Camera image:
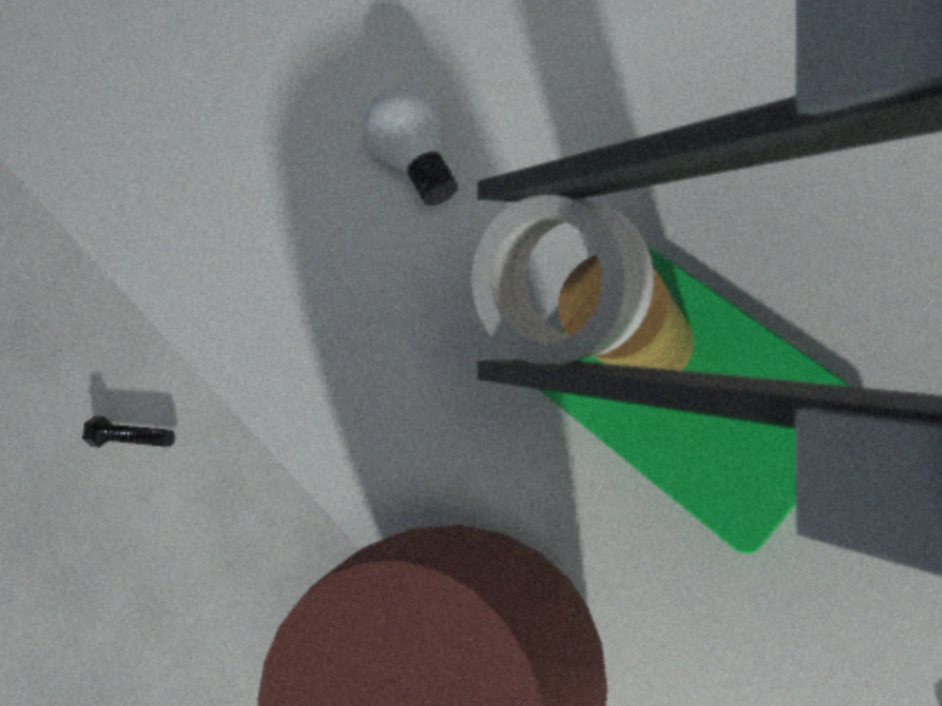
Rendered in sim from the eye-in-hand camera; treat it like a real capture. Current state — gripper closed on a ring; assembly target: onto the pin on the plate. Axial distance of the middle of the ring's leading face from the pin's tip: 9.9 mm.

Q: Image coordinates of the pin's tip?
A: x=611, y=304
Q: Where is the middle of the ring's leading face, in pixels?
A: x=577, y=278
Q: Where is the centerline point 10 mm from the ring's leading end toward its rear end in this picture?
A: x=554, y=280
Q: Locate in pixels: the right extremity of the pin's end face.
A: x=667, y=301
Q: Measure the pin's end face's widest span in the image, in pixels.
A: 110
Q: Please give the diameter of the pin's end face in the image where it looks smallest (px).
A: 105
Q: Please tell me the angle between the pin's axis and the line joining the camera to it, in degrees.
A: 13
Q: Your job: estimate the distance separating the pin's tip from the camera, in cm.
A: 17.5 cm
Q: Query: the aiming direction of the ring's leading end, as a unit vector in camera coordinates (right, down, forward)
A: [0.56, -0.05, 0.83]
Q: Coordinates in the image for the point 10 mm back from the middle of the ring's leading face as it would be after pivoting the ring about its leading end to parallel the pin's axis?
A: x=565, y=268
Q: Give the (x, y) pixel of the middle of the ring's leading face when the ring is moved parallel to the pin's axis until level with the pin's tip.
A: x=587, y=287
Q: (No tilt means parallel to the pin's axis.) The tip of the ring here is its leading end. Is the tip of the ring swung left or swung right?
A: It's swung right.
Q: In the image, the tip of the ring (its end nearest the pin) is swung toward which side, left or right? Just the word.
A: right
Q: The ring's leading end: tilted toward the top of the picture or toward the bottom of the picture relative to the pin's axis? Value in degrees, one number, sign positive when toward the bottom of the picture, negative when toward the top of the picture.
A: -11
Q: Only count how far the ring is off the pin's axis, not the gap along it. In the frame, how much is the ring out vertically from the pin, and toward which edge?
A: 4 mm, toward the top edge
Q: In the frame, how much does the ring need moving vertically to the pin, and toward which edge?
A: 4 mm, toward the bottom edge
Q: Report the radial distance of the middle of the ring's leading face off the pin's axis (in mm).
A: 6
